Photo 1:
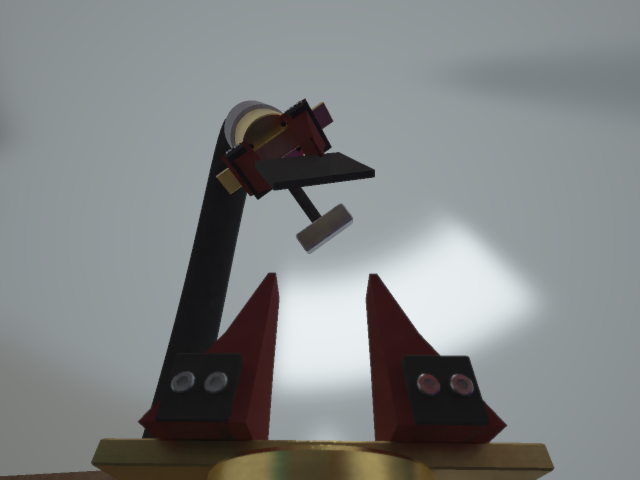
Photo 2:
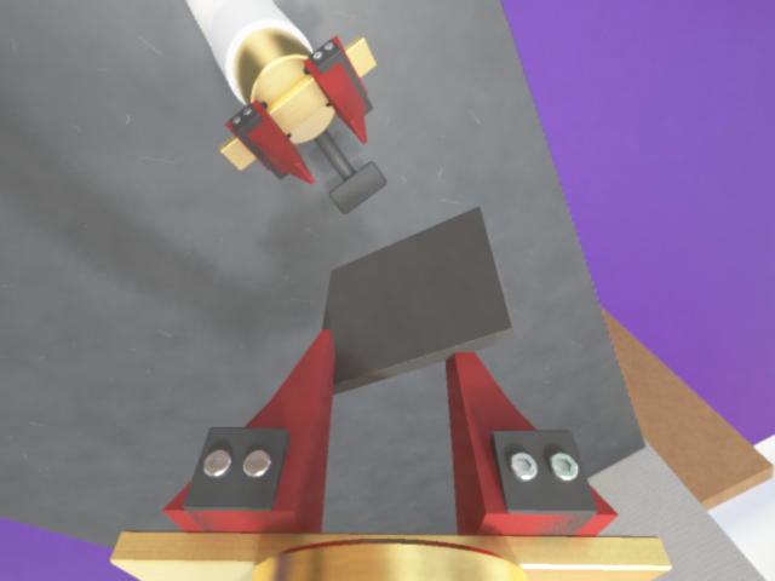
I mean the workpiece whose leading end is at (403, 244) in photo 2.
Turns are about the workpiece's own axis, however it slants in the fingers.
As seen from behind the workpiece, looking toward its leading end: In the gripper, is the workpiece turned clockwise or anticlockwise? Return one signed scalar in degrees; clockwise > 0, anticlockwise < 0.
-29
